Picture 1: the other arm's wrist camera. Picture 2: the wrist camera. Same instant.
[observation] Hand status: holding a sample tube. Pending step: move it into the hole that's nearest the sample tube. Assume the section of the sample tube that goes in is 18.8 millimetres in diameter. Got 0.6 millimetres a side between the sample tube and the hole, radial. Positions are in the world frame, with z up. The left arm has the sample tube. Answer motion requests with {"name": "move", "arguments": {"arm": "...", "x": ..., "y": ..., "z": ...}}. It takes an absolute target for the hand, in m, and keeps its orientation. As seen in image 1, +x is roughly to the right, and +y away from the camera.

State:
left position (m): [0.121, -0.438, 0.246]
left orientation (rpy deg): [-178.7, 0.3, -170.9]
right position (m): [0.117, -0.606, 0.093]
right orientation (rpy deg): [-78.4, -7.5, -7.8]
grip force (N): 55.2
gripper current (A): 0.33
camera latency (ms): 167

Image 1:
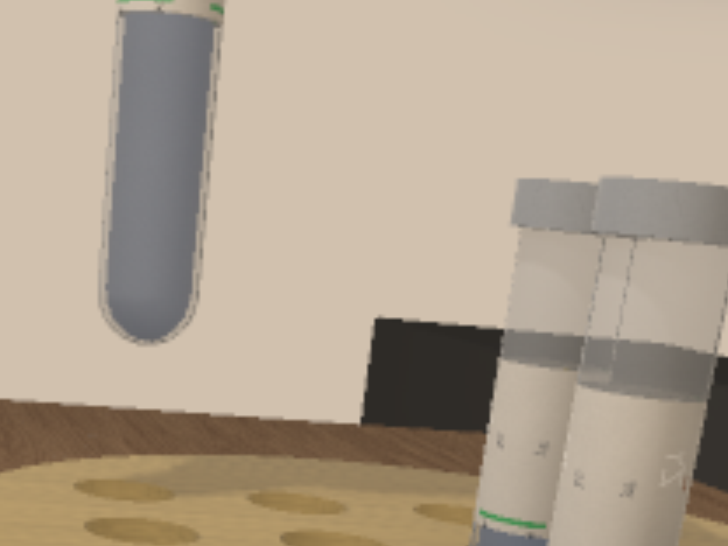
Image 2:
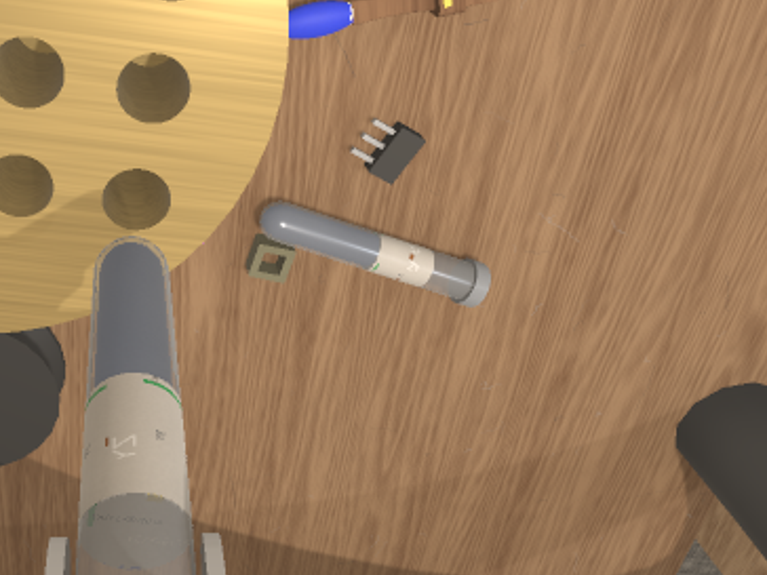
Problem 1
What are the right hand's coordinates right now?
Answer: [0.117, -0.606, 0.093]
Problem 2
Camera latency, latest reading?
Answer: 167 ms
